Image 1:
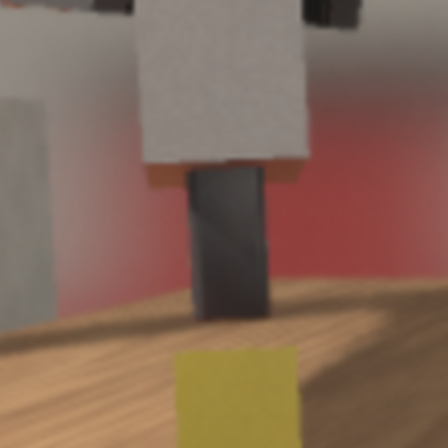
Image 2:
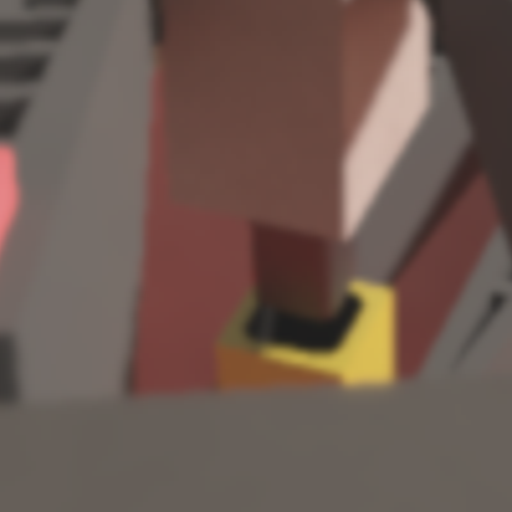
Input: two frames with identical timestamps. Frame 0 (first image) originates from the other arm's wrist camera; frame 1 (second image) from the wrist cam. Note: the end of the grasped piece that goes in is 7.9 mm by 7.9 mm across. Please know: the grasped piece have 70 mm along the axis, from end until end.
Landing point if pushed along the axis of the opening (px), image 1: [233, 350]
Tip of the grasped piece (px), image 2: [305, 287]
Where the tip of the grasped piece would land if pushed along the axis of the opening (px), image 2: [306, 312]

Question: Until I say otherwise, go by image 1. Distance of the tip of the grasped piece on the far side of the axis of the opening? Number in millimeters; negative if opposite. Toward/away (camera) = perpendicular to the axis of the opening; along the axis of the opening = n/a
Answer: -1
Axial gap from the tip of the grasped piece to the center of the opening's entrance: 3 mm
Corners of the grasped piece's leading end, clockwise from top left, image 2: [281, 252], [361, 270], [331, 323], [248, 304]

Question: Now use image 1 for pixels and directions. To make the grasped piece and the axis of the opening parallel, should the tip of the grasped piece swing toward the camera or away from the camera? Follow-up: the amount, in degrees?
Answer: 0°
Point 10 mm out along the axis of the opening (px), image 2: [301, 228]
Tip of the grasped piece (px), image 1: [232, 321]
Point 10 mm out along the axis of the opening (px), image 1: [228, 252]
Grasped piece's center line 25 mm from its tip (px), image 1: [219, 71]
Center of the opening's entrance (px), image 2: [304, 316]
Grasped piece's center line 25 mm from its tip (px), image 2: [298, 55]
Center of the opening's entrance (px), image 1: [233, 351]
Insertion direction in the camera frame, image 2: [0.03, 0.85, 0.53]

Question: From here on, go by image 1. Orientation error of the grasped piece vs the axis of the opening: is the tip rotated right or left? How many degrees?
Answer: 0°
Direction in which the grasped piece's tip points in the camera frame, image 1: [0.05, 0.99, 0.10]
